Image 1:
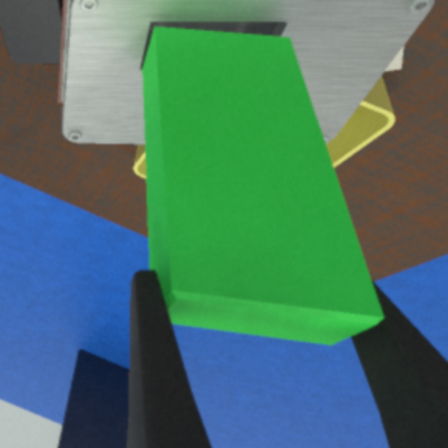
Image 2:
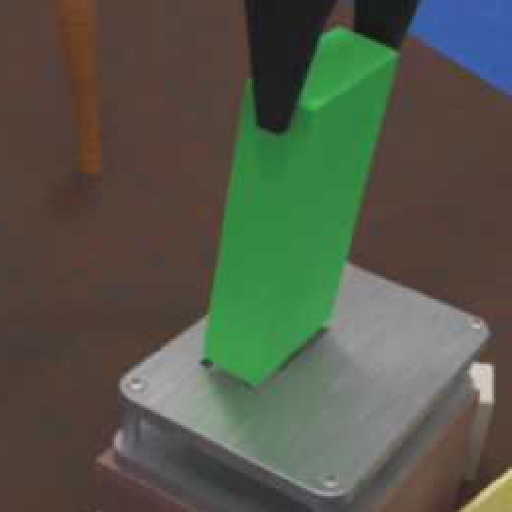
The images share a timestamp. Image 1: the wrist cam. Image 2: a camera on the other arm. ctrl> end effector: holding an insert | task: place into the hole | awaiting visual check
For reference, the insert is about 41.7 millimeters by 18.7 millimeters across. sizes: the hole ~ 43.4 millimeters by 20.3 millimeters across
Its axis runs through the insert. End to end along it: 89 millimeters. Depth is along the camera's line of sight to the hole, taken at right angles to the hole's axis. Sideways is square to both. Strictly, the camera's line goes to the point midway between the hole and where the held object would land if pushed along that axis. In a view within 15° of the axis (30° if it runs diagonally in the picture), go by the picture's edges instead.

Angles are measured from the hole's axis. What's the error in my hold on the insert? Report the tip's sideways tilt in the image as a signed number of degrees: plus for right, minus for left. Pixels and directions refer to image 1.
6°
